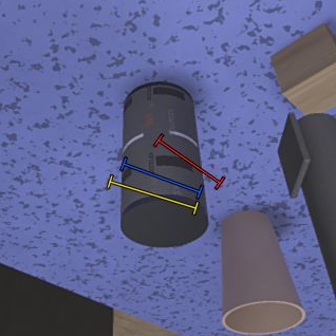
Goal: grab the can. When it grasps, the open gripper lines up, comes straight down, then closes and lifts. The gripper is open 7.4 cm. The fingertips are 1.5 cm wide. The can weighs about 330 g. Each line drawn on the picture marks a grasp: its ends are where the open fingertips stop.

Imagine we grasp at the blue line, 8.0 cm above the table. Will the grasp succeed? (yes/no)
yes
